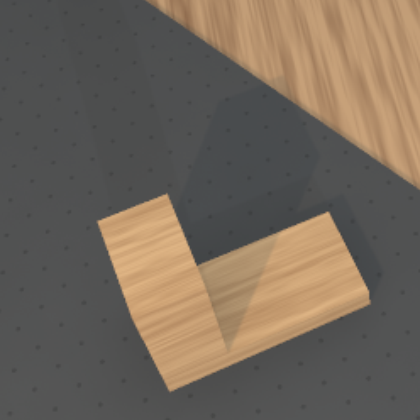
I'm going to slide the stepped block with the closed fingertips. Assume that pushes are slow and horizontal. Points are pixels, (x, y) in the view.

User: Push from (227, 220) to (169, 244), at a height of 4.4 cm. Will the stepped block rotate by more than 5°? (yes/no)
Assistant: yes

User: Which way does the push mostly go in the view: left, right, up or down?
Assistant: left
